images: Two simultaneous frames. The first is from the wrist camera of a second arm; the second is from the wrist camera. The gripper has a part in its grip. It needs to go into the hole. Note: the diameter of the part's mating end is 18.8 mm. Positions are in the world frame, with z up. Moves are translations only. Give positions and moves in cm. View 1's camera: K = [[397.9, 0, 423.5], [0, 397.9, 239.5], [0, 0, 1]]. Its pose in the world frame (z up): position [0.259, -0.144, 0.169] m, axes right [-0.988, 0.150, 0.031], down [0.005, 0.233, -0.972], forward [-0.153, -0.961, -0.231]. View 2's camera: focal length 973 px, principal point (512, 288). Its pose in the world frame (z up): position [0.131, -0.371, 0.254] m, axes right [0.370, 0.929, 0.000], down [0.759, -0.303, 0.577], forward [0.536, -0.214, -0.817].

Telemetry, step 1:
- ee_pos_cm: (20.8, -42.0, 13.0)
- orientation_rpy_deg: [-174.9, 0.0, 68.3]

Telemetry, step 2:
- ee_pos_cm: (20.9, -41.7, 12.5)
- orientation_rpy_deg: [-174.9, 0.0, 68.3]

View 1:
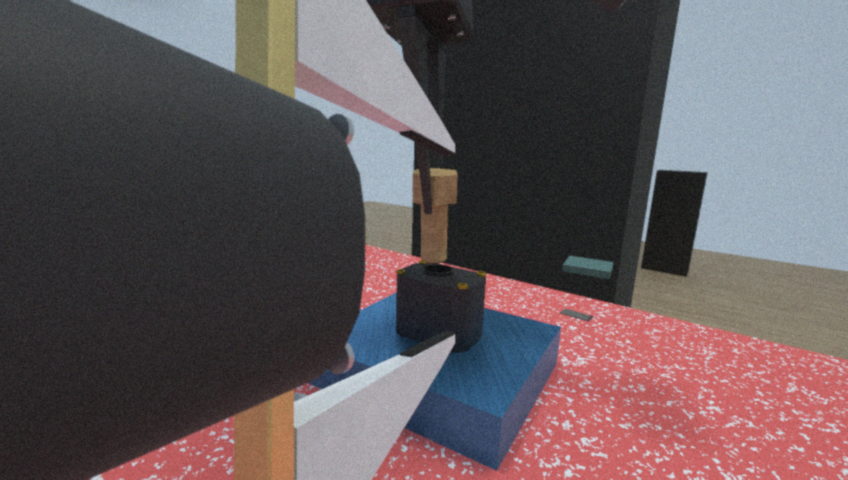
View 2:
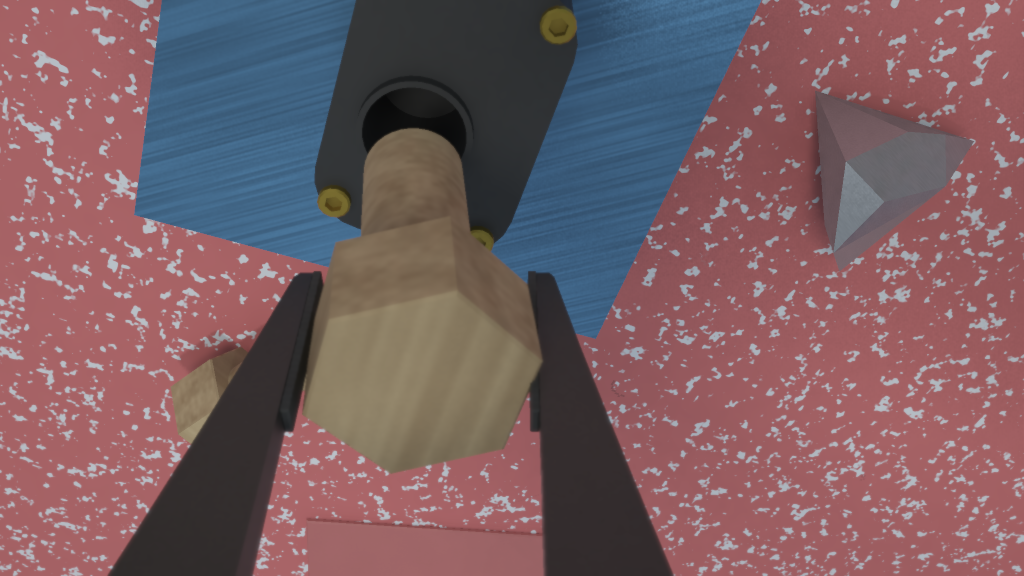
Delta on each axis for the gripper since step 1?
(0.1, 0.3, -0.5)
